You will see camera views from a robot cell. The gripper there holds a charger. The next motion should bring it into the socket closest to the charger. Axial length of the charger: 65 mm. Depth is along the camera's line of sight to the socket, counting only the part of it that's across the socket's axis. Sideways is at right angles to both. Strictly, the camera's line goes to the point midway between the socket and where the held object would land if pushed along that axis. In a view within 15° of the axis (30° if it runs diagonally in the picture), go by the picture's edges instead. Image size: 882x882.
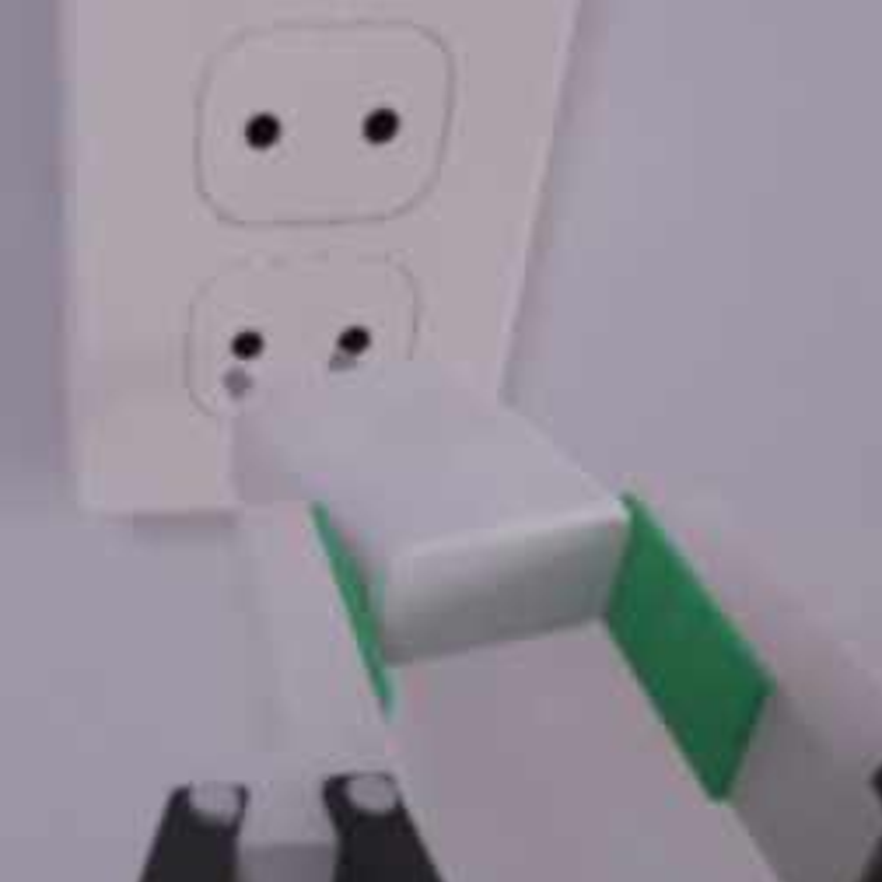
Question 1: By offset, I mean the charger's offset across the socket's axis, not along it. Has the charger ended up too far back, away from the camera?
No
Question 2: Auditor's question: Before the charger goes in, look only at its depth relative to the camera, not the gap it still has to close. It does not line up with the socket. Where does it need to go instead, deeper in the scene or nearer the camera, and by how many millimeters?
Deeper in the scene, 4.1 mm
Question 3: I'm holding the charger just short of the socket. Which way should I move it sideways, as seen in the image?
Right.
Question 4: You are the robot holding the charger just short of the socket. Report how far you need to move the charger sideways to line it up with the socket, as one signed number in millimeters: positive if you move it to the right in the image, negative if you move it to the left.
+4.0 mm
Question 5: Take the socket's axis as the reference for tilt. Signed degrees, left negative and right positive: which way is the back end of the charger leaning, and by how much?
+14°
